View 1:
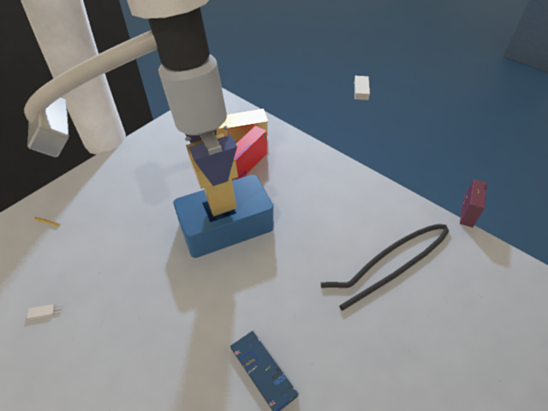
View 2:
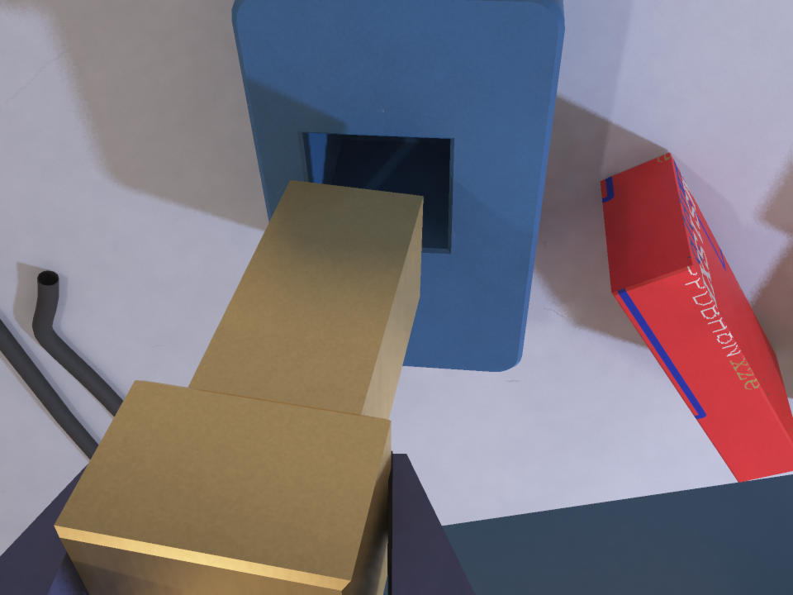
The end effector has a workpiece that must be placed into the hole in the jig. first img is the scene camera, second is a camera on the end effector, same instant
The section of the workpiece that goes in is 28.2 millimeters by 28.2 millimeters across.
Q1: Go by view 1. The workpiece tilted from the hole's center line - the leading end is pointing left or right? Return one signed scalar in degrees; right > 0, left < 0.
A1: 2.2
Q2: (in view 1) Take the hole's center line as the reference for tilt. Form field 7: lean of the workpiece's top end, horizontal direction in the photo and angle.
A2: Left, 2.2°
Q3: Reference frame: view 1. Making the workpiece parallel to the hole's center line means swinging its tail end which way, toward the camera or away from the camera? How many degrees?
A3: Away, 5.4°
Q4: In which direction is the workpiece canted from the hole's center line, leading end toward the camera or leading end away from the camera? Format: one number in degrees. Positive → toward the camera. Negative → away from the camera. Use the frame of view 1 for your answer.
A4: -5.4
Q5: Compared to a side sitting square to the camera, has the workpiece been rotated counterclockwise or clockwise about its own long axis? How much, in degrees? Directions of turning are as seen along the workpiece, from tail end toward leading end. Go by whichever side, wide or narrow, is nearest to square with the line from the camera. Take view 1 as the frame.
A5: Counterclockwise, 7.7°
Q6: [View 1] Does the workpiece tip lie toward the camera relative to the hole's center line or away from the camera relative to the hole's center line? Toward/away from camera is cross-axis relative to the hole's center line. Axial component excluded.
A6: Toward
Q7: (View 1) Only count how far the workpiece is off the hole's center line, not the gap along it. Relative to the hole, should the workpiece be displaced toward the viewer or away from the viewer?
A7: Away from the viewer
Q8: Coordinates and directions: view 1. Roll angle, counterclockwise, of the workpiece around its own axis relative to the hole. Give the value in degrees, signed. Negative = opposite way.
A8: -1.4
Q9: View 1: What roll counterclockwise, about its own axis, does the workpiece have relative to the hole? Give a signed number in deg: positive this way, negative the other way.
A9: -1.4
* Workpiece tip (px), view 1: [221, 202]
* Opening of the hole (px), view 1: [219, 207]
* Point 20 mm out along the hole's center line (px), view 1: [217, 196]
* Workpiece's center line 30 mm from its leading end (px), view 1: [217, 187]
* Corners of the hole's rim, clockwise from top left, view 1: [202, 202], [227, 194], [236, 213], [210, 221]
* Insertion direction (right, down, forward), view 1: [0.00, 0.64, 0.77]
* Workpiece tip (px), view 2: [357, 240]
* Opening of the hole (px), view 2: [378, 196]
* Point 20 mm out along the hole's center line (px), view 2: [366, 257]
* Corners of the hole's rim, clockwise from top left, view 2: [301, 134], [450, 141], [447, 251], [316, 244]
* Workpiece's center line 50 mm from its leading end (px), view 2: [293, 419]
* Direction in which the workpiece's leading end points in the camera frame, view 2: [0.19, -0.68, 0.71]
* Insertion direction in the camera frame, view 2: [0.11, -0.72, 0.68]
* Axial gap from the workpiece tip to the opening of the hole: 11.6 mm
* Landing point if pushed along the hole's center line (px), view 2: [364, 206]
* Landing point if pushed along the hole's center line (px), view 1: [222, 209]
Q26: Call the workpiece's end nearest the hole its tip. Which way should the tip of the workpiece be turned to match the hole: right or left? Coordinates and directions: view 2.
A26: Left
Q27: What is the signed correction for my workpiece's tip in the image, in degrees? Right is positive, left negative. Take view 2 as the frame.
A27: -5.4°
